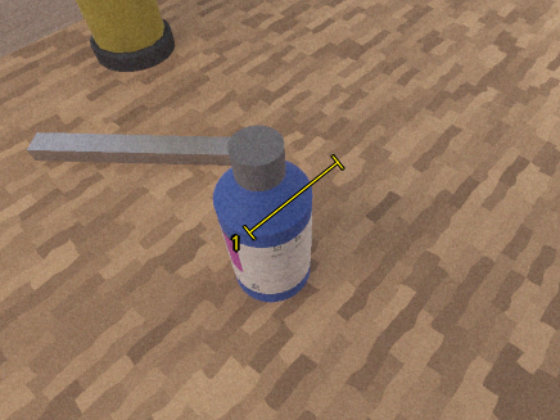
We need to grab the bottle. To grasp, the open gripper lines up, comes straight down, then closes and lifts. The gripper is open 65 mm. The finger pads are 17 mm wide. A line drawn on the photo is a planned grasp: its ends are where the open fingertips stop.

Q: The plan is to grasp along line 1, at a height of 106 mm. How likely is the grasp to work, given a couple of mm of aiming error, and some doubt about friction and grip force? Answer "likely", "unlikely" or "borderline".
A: unlikely
